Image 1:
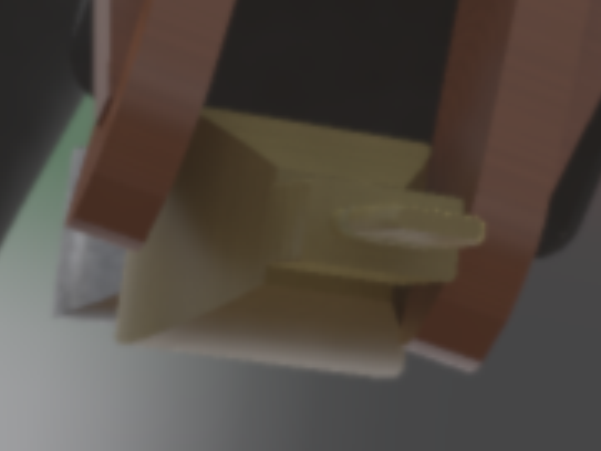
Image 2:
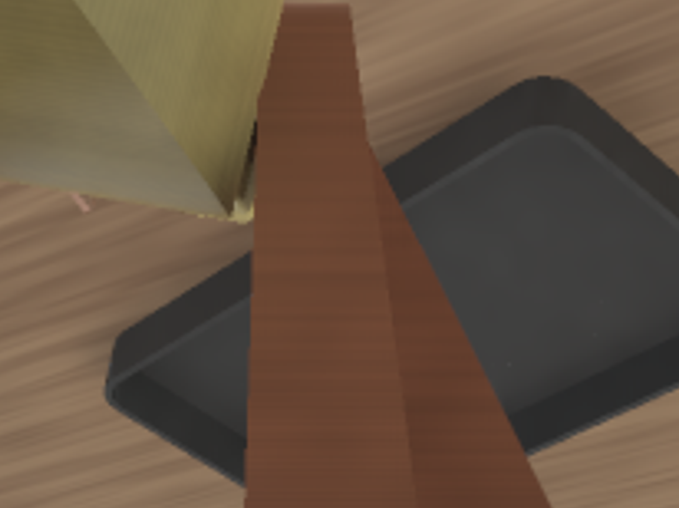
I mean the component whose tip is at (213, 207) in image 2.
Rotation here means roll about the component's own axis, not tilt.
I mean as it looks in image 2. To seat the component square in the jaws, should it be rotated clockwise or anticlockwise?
anticlockwise
